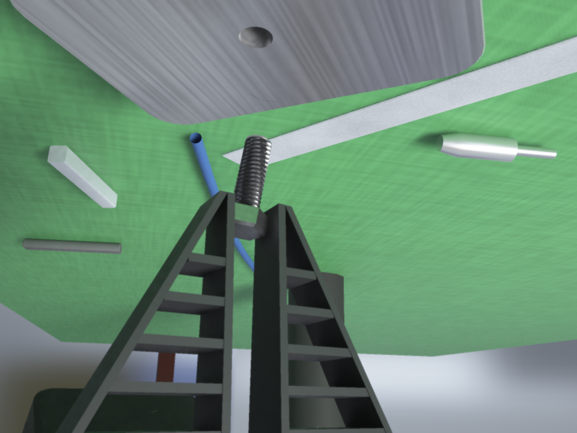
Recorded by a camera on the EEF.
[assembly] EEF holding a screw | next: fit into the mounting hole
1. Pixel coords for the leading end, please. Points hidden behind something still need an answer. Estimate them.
[258, 141]
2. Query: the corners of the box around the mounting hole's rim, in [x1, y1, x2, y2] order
[238, 26, 272, 48]
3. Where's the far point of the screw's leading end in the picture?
[258, 148]
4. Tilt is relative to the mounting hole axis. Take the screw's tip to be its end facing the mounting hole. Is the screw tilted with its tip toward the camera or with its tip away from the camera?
It's tilted 4° with its tip away from the camera.
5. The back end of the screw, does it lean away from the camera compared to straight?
No
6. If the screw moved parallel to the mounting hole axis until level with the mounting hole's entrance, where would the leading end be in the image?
[262, 50]
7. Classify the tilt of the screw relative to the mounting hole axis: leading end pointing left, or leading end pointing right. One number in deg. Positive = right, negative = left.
+8
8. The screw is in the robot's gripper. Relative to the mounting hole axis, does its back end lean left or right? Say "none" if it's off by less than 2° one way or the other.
left
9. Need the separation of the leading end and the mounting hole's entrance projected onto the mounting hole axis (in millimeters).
23.2 mm
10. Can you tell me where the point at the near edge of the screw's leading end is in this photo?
[259, 134]
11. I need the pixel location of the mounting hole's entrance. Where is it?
[255, 37]
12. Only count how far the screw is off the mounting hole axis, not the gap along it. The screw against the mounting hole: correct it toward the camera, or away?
toward the camera
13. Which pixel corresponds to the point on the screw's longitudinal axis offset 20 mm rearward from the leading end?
[241, 226]
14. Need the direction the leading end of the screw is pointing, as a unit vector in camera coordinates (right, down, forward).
[0.16, -0.91, 0.39]
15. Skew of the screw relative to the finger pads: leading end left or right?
right
